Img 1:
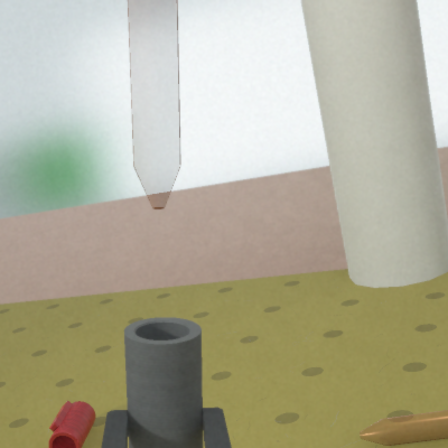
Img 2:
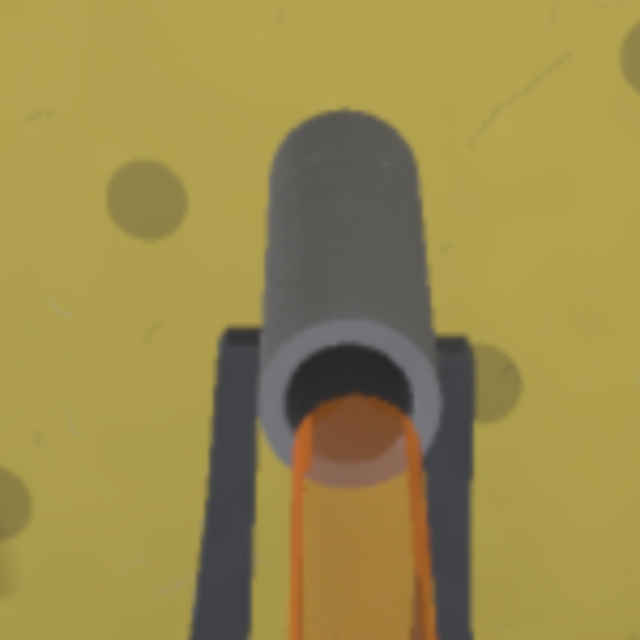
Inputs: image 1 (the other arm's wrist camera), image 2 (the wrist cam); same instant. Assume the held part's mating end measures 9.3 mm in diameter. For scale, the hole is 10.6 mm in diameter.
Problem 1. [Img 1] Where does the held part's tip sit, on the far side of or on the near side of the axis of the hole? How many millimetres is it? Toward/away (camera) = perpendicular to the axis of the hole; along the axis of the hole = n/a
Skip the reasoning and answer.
8.6 mm to the far side
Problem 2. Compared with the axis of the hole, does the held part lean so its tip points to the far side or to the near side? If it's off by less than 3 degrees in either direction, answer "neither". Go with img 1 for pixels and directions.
neither
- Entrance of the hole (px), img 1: (162, 330)
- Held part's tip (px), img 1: (158, 208)
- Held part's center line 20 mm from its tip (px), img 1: (155, 105)
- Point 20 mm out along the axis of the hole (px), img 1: (159, 230)
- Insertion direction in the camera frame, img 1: [0.03, 0.96, 0.27]
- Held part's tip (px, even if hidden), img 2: (355, 411)
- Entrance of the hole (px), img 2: (349, 404)
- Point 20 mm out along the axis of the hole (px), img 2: (351, 503)
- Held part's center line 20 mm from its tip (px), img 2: (358, 521)
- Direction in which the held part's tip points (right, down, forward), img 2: [0.03, -0.34, 0.94]
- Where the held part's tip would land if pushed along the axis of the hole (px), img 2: (352, 307)
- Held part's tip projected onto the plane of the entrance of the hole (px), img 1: (161, 315)
